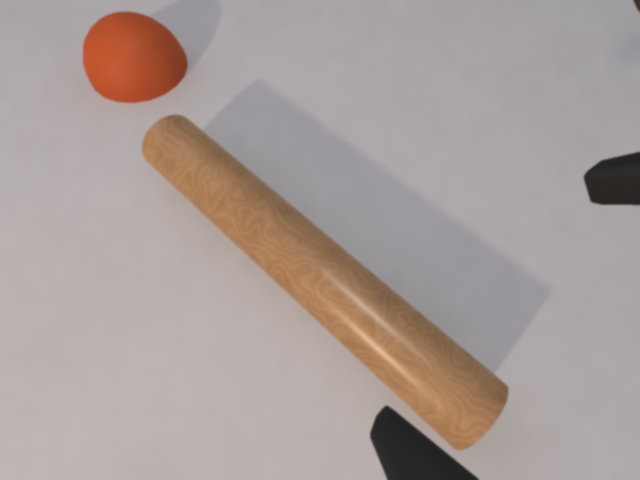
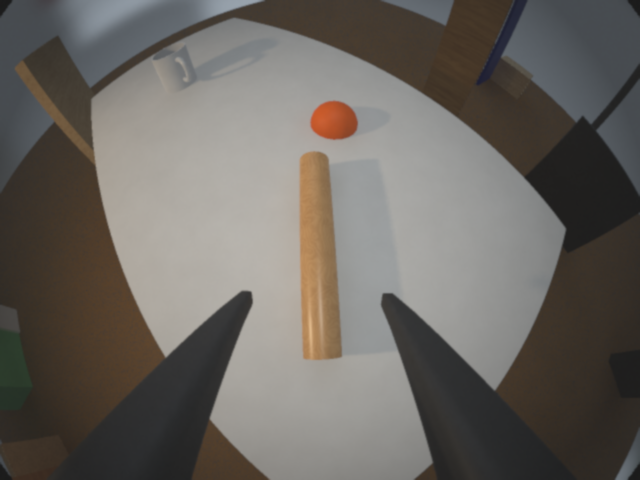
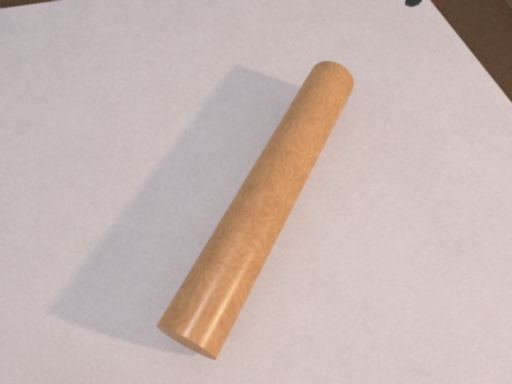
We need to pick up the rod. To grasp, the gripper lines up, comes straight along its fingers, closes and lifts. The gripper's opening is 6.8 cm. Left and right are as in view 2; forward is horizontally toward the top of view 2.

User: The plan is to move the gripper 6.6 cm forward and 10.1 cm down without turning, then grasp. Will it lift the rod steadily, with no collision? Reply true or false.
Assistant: true

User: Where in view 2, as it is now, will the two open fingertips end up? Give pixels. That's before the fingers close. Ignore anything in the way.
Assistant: (283, 245) and (351, 246)

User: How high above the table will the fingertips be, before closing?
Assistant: 1.5 cm

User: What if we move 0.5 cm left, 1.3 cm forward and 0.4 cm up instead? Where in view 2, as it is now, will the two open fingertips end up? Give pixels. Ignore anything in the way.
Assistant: (244, 271) and (373, 274)

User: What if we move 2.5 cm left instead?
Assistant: (209, 294) and (334, 300)

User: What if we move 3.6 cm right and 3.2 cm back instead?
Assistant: (321, 360) and (445, 351)

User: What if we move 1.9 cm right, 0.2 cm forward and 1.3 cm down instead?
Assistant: (290, 298) and (405, 298)

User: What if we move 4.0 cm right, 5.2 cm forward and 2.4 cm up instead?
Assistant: (329, 187) and (450, 194)

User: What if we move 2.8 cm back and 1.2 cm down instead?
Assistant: (256, 348) and (377, 350)

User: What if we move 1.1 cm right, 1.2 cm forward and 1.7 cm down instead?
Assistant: (278, 283) and (390, 283)

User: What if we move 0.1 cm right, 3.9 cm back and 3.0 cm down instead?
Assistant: (263, 364) and (372, 365)
